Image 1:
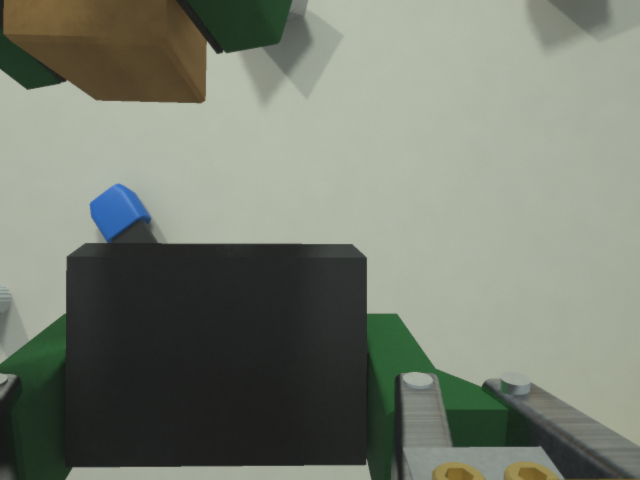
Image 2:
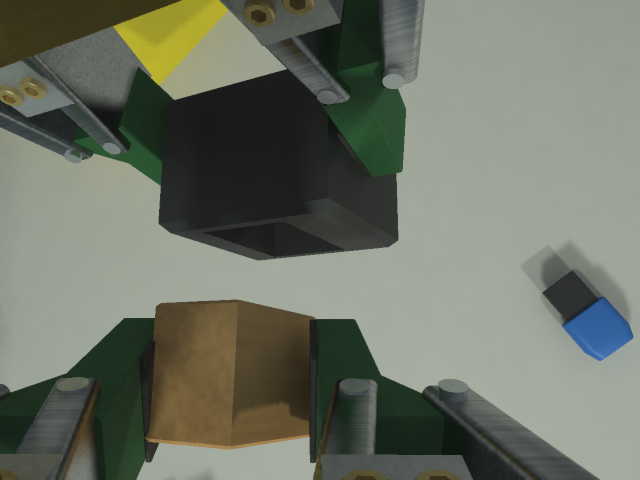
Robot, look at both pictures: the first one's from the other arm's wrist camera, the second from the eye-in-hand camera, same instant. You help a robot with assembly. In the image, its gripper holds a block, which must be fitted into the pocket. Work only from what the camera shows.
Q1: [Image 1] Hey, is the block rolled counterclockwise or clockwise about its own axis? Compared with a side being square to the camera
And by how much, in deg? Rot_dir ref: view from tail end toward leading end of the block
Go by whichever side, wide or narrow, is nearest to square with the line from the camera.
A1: 17 degrees clockwise
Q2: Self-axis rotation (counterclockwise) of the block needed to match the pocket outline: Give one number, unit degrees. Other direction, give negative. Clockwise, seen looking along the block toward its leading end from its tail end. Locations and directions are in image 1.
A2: 0
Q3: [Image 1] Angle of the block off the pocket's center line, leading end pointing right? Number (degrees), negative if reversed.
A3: -1
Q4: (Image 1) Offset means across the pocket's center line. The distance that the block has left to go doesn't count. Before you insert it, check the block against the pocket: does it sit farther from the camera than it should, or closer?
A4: Closer
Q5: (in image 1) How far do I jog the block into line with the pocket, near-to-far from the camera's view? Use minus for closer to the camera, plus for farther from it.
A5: +35.5 mm
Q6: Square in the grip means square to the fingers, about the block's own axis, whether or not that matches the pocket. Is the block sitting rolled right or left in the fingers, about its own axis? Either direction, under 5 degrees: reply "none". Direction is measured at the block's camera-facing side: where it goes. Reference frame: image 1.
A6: right
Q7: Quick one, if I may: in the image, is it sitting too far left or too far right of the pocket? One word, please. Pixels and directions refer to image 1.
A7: left
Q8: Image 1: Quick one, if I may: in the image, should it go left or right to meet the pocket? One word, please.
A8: right
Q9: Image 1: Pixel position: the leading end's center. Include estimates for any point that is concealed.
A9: (123, 77)
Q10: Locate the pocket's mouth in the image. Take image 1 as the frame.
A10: (243, 244)
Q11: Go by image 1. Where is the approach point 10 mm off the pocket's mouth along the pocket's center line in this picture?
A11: (243, 197)
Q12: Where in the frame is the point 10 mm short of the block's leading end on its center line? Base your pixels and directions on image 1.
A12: (124, 10)
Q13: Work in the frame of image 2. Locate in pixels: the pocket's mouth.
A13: (278, 241)
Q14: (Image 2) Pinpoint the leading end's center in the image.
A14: (242, 310)
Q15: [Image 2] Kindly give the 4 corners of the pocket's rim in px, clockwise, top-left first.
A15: (202, 232), (283, 221), (345, 249), (274, 256)
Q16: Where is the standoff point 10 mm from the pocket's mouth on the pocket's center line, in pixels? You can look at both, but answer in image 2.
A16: (277, 275)
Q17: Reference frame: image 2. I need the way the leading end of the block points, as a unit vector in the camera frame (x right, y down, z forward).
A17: [0.03, -0.97, 0.23]
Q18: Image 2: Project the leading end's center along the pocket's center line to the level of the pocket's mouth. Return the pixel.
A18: (246, 200)
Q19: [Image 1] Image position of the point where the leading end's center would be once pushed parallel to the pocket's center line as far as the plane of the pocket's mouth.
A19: (122, 242)
